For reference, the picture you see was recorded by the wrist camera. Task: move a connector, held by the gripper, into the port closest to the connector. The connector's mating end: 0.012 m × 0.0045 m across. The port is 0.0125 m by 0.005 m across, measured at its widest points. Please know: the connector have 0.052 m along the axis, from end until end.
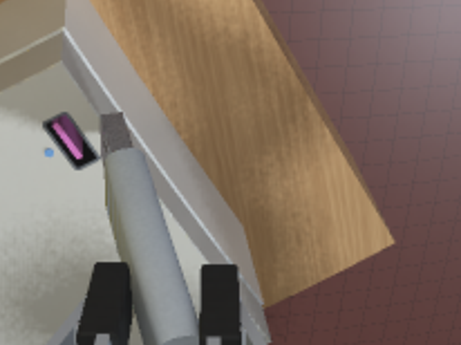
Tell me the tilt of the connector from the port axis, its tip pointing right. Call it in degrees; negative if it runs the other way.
-10

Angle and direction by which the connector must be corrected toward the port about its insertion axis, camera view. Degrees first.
29° counterclockwise

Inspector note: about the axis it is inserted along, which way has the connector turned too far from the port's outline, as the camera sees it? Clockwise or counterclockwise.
clockwise

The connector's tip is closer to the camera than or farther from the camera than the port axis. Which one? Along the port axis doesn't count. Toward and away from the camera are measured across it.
Closer

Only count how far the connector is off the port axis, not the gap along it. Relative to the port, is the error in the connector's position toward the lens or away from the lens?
Toward the lens

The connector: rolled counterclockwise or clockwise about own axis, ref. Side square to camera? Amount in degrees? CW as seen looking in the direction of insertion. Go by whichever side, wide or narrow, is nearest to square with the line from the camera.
10° clockwise

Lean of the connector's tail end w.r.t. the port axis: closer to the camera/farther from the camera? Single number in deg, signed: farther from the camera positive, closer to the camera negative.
14

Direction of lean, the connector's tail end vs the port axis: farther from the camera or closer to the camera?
Farther
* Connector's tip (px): (111, 134)
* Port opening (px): (71, 141)
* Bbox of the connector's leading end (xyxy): [99, 111, 122, 156]
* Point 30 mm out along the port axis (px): (69, 232)

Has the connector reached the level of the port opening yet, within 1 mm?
No
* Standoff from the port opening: 6.5 mm
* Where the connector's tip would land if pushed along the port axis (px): (110, 117)
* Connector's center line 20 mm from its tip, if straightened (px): (114, 194)
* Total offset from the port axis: 9.9 mm
